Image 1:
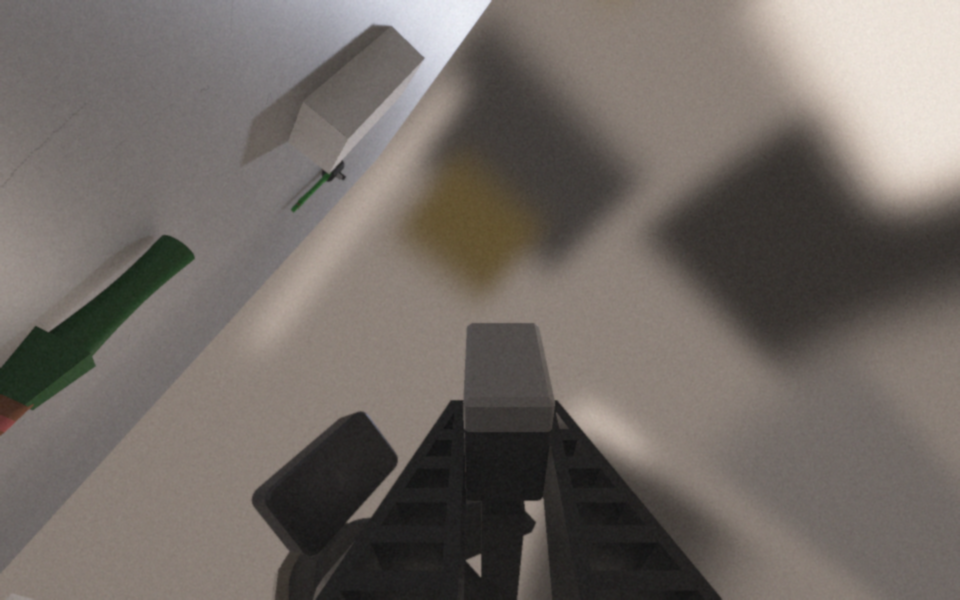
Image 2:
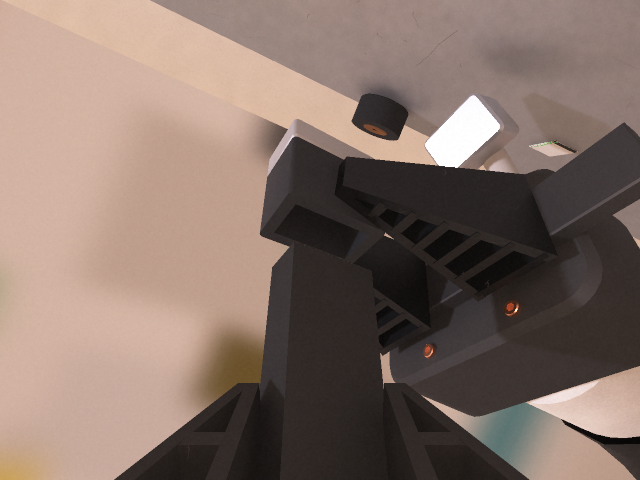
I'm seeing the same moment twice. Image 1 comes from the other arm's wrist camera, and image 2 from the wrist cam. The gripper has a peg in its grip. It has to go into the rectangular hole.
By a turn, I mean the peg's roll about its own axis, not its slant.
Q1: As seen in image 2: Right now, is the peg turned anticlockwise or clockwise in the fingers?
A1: clockwise
